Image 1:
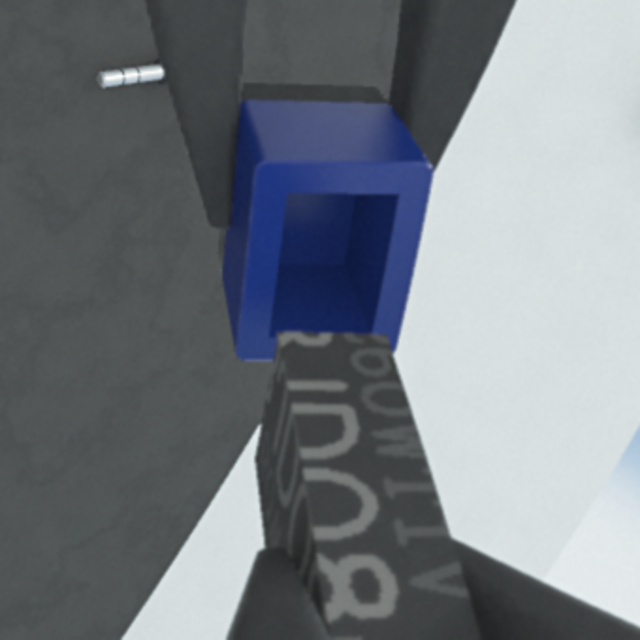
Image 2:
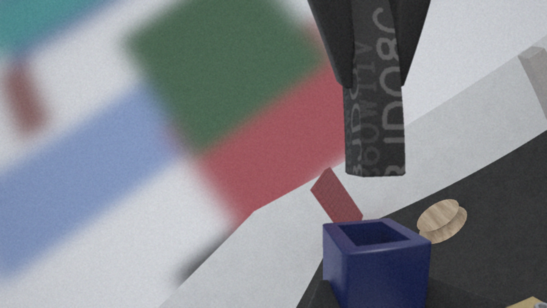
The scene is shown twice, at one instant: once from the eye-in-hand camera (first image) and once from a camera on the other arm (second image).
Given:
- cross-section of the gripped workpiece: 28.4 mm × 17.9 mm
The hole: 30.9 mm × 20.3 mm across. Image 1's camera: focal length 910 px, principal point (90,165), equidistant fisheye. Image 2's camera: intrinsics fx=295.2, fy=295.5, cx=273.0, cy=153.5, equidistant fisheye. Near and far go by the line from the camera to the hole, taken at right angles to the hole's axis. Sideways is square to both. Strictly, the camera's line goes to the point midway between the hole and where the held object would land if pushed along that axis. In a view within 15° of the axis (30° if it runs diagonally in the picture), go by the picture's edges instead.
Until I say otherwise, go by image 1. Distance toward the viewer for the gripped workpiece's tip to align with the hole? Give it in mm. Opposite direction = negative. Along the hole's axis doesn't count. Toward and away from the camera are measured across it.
+9.1
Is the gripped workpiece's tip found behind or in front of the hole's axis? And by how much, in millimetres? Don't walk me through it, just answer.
Behind, 9.1 mm
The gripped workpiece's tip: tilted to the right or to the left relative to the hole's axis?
Right
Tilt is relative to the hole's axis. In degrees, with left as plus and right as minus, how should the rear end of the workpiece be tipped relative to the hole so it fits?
-2°
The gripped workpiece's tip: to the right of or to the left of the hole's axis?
Left
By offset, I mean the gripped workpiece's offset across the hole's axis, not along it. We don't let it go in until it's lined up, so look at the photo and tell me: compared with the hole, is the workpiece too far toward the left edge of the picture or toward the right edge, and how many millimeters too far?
Toward the left edge, 9.2 mm
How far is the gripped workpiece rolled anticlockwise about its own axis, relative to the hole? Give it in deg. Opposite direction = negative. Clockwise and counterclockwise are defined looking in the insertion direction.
-1
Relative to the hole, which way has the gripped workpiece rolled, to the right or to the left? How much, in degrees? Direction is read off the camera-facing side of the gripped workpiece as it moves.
Right, 1°
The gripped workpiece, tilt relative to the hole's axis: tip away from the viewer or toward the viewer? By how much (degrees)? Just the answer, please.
0°
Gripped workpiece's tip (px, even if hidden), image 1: (317,396)
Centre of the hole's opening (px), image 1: (332,268)
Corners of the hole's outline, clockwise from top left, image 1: (287,192), (399,193), (371,336), (268,337)
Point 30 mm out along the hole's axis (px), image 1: (370,374)
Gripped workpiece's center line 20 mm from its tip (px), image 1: (335,482)
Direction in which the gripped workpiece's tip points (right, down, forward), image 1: [0.05, -0.46, 0.89]
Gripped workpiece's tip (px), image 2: (372,175)
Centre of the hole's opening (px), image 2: (370,232)
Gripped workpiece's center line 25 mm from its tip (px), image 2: (371,116)
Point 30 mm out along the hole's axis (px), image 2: (369,154)
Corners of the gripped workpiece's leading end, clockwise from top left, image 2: (347,174), (380,173), (402,175), (363,177)
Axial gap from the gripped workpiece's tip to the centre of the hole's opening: 21.2 mm
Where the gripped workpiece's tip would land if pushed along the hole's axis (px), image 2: (373,224)
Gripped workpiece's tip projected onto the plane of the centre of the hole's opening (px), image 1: (297,322)
